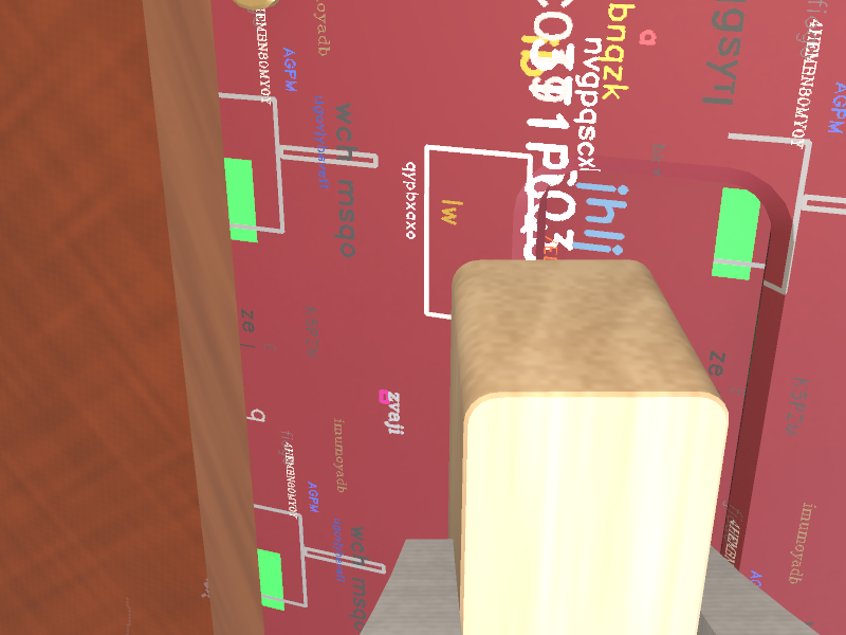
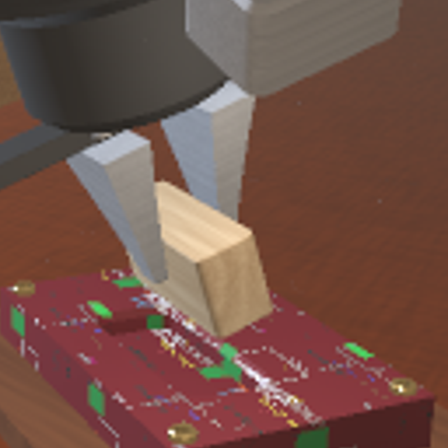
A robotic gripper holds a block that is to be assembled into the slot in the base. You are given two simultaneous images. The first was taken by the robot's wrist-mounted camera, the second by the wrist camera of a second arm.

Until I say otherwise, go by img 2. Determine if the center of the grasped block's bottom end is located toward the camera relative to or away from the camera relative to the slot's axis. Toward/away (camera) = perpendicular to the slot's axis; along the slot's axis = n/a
Away
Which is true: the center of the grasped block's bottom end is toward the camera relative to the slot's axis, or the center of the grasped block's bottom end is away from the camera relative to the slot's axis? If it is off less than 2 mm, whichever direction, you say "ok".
Away
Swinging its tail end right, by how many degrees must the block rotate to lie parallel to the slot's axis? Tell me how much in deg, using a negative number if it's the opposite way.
16
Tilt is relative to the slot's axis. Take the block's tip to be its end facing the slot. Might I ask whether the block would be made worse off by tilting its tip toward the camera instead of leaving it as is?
No
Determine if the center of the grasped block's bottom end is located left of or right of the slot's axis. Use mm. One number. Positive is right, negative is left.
5
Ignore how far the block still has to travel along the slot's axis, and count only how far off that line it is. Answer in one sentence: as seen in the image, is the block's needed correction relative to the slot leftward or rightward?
Its needed correction is leftward.
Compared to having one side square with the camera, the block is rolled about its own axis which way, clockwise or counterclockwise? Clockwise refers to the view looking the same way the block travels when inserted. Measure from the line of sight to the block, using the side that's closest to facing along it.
Counterclockwise
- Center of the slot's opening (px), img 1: (628, 425)
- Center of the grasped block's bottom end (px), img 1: (539, 494)
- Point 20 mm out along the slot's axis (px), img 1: (594, 539)
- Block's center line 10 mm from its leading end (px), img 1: (552, 564)
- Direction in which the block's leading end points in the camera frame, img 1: [-0.01, -0.42, 0.91]
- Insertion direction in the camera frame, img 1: [0.32, -0.40, 0.86]
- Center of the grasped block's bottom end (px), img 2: (200, 292)
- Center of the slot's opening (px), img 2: (178, 347)
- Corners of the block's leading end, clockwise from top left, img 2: (132, 275), (183, 249), (276, 310), (219, 341)
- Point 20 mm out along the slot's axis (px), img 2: (181, 276)
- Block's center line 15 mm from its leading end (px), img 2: (186, 243)
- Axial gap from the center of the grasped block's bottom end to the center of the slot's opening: 15 mm
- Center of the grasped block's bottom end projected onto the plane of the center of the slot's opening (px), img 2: (198, 343)
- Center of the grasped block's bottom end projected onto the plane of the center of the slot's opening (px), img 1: (569, 417)
